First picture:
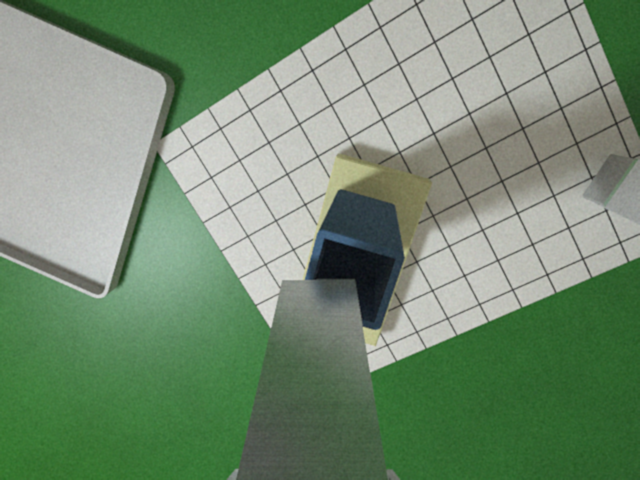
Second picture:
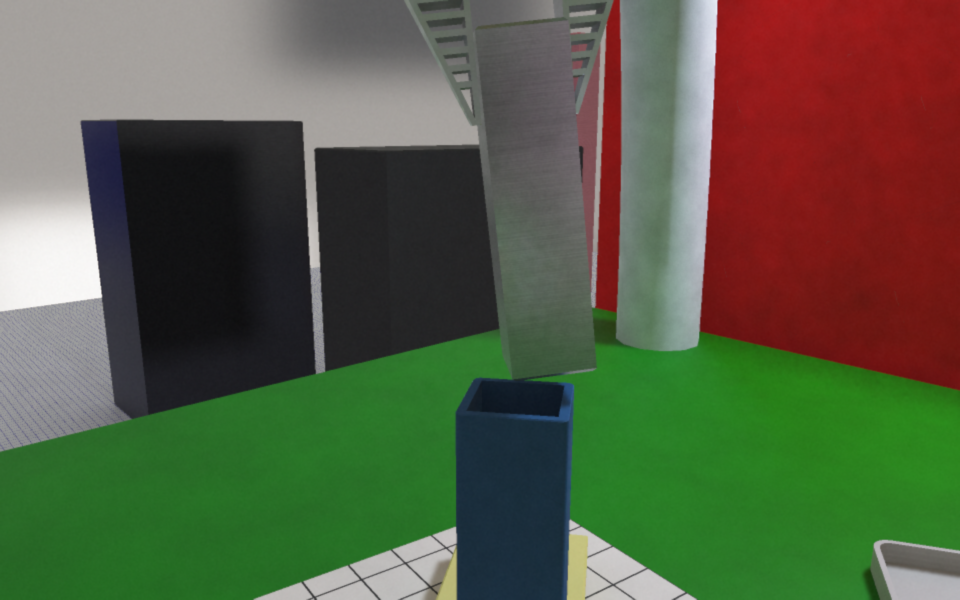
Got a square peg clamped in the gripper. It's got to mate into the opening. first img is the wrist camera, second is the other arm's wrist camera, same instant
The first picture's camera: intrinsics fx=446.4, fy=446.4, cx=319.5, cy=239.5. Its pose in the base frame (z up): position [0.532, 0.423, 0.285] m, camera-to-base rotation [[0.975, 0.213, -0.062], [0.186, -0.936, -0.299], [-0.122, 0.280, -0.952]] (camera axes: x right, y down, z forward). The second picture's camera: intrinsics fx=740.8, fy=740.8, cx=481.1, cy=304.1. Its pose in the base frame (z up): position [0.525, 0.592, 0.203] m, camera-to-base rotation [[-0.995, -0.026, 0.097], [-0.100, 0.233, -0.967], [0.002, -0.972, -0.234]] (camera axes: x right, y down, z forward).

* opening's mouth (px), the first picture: [349, 281]
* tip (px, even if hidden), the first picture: [318, 311]
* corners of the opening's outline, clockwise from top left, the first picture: [324, 238], [395, 258], [374, 323], [306, 302]
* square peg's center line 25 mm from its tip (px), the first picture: [317, 343]
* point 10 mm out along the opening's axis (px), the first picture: [348, 290]
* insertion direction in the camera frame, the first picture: [0.12, -0.28, 0.95]
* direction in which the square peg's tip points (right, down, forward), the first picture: [0.01, -0.31, 0.95]
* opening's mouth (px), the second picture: [517, 397]
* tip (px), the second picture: [547, 364]
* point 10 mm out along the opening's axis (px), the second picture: [518, 369]
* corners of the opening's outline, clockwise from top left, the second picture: [481, 380], [564, 385], [558, 416], [466, 410]
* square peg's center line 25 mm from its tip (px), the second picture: [541, 296]
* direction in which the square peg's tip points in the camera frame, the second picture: [0.11, 0.97, 0.22]
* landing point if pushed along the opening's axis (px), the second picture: [547, 386]
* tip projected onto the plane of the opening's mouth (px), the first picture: [321, 303]
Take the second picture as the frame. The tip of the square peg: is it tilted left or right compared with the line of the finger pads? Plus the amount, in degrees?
0.0°
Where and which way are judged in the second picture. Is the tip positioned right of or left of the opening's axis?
right
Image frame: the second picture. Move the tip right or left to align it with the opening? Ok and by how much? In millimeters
10 mm left
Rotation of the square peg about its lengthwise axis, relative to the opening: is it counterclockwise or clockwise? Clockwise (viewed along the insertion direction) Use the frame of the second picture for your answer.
counterclockwise
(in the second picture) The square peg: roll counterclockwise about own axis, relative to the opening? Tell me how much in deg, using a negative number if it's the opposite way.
+15.0
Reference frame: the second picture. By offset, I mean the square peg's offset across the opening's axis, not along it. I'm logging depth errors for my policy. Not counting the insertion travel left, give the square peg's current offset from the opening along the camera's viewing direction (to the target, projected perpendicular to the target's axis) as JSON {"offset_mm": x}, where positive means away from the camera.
{"offset_mm": 12}
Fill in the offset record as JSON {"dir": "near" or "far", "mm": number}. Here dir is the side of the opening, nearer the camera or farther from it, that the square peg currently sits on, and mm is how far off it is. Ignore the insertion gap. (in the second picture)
{"dir": "far", "mm": 12}
